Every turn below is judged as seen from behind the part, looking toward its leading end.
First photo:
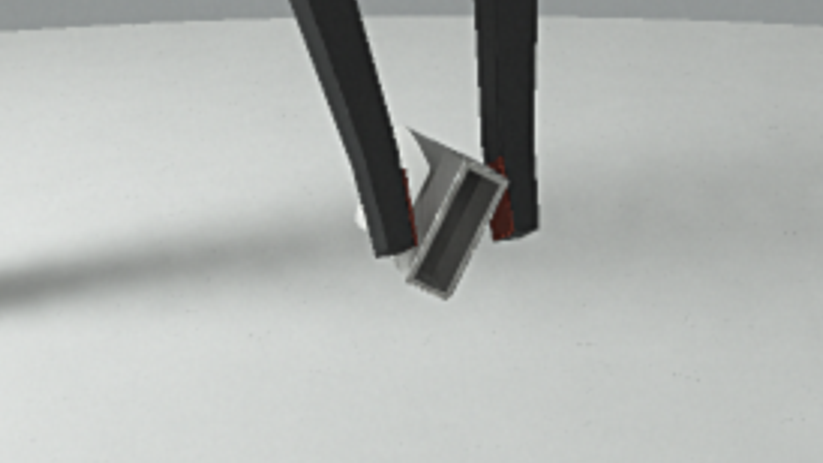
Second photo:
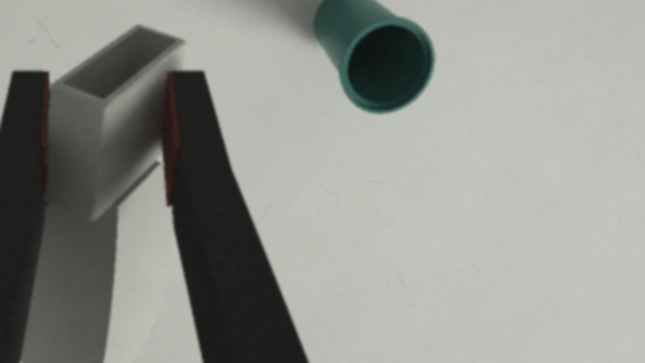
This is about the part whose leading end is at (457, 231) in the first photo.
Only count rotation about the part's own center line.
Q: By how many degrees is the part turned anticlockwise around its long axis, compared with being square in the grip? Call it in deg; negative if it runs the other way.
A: 32
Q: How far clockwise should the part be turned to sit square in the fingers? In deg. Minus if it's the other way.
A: 32
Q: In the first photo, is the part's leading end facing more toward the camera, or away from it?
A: toward
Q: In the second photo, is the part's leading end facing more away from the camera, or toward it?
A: toward
